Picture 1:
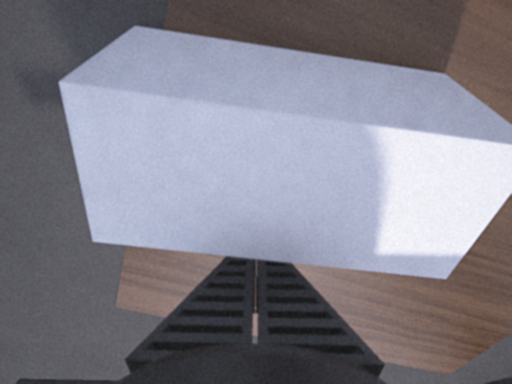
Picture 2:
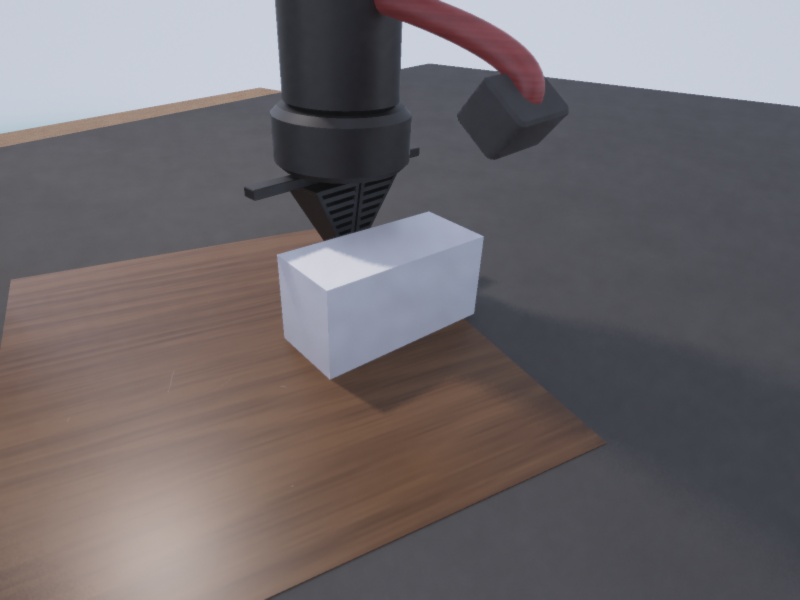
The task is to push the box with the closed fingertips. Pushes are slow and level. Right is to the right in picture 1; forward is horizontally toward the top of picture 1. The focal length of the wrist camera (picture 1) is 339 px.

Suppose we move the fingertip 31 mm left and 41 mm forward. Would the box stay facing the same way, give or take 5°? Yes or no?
No
